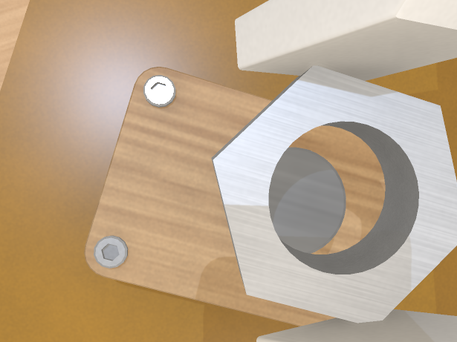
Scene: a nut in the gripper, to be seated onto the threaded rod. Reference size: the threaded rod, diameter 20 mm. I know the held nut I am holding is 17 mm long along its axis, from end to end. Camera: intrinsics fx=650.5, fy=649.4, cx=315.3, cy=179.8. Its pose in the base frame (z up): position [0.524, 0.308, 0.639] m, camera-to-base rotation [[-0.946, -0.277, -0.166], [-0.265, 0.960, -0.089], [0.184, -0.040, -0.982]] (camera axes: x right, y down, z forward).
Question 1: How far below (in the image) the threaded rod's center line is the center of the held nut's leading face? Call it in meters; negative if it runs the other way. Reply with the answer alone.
-0.0018

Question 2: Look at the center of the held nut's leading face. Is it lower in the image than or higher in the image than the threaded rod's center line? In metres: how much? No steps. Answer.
higher, 0.0018 m

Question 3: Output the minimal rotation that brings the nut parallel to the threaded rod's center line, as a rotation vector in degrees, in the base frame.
[5, 1, 0]

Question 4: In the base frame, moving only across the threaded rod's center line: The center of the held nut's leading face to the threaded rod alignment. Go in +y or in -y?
+y

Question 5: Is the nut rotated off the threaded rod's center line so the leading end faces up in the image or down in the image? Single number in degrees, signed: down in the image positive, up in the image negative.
-5.1

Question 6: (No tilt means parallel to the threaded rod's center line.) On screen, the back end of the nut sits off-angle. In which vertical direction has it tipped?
Down

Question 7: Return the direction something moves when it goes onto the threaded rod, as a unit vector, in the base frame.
[0.00, 0.00, -1.00]

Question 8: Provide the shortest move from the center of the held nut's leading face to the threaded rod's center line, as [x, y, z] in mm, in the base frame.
[2.9, 2.7, 0.0]

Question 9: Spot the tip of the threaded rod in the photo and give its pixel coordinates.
(292, 201)

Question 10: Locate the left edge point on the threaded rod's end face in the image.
(240, 201)

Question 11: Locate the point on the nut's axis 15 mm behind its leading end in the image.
(342, 197)

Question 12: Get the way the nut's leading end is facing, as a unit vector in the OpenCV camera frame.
[-0.17, -0.05, 0.98]

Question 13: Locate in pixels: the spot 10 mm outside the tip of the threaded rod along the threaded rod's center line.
(302, 201)

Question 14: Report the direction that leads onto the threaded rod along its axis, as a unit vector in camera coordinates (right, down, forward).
[-0.18, 0.04, 0.98]

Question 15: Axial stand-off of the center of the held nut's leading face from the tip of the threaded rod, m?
Hard to tell from nearly end-on: about 0.0000 to 0.0120 m. A side view would help.

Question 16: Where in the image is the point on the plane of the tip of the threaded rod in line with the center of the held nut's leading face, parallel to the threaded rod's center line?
(313, 191)

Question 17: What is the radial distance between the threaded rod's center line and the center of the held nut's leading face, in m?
0.0040 m
